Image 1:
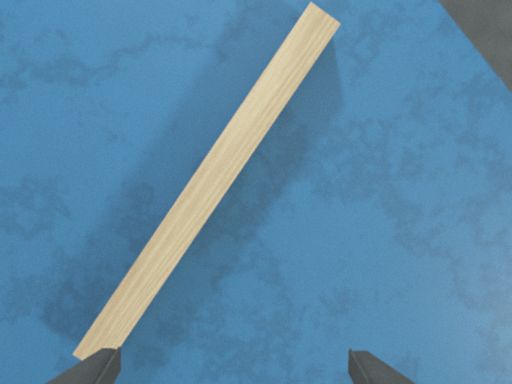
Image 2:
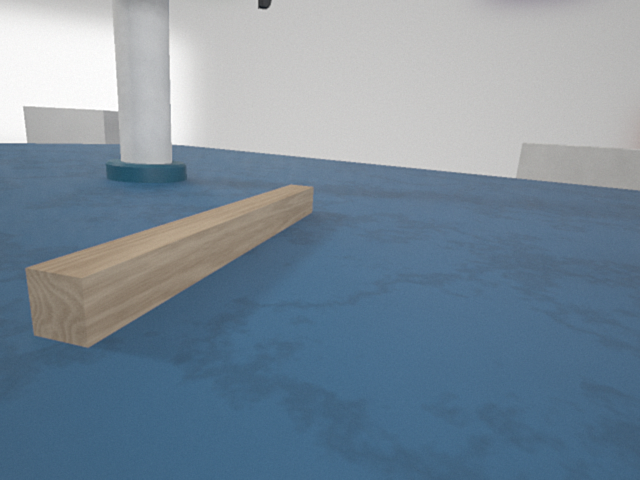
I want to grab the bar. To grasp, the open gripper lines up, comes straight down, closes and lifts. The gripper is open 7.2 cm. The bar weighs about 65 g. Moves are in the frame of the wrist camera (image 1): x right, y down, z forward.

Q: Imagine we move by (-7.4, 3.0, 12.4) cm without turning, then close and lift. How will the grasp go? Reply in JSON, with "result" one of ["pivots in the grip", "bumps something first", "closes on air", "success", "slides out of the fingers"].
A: {"result": "pivots in the grip"}

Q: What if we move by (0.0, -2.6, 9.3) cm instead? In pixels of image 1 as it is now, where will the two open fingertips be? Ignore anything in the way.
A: (175, 242) and (311, 244)

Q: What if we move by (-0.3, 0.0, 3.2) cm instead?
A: (137, 326) and (322, 328)

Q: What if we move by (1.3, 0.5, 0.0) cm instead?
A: (162, 374) and (388, 376)

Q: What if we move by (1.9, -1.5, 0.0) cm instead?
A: (181, 310) and (407, 313)

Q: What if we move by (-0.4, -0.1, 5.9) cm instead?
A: (152, 307) and (312, 309)

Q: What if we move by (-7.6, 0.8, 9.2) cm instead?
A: (29, 306) and (168, 307)
